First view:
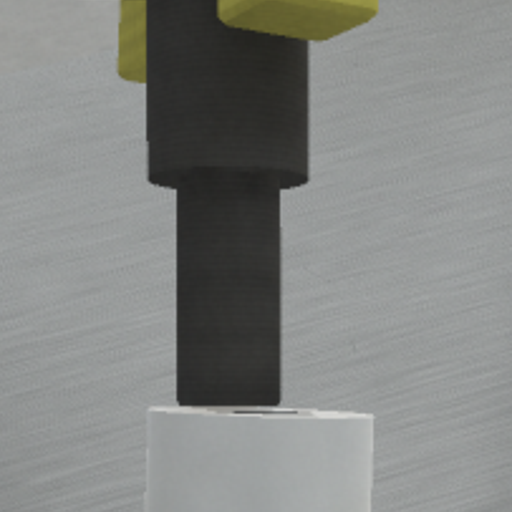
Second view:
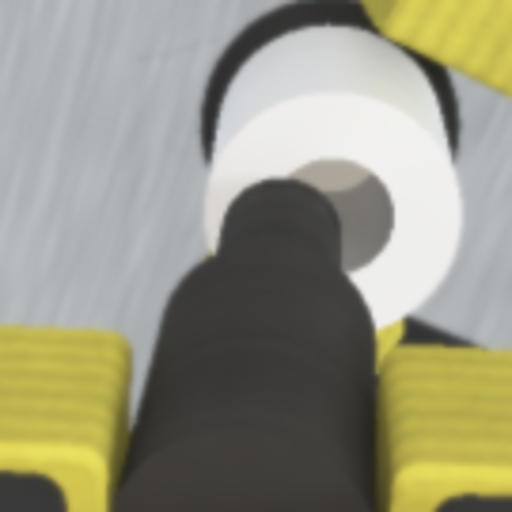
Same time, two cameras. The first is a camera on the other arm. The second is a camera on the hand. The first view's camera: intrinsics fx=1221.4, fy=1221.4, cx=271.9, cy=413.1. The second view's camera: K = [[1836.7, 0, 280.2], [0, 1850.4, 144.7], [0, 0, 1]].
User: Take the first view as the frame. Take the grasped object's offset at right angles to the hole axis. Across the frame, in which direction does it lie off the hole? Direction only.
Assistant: left

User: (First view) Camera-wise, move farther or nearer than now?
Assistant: Nearer

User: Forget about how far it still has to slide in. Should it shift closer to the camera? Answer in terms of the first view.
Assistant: Yes

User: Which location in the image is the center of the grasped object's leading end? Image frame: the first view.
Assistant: x=229, y=405

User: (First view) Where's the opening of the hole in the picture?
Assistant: x=261, y=412

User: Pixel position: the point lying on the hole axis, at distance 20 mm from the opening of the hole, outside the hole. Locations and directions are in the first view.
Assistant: x=269, y=150

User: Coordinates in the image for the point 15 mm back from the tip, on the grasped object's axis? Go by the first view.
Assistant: x=228, y=215

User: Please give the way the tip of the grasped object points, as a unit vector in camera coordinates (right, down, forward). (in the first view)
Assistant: [0.00, 1.00, 0.02]

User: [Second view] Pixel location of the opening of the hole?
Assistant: x=332, y=217

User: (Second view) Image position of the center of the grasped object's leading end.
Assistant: x=281, y=232

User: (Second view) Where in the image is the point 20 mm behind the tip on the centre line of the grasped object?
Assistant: x=265, y=360

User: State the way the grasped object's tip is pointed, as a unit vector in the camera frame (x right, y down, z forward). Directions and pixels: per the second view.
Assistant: [0.05, -0.32, 0.95]

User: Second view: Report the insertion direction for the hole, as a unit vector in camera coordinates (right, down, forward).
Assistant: [0.02, -0.30, 0.95]

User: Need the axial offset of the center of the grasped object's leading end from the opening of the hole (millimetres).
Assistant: 0.3 mm

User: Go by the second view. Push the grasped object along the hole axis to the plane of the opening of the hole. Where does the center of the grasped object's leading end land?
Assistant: x=281, y=231

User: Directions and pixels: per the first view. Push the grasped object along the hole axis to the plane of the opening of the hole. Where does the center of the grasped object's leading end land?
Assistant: x=228, y=409
